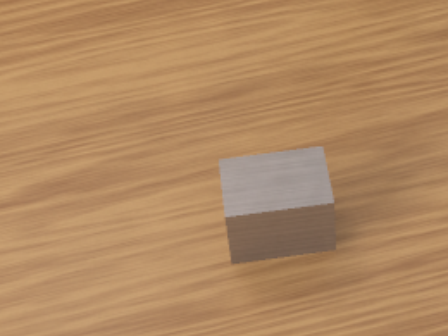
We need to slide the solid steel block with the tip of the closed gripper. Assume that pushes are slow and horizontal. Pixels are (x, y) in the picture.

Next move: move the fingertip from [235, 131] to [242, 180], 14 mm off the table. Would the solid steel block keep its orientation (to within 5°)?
No.

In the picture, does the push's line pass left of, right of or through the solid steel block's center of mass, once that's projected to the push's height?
Left of it

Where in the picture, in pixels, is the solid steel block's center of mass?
[277, 204]
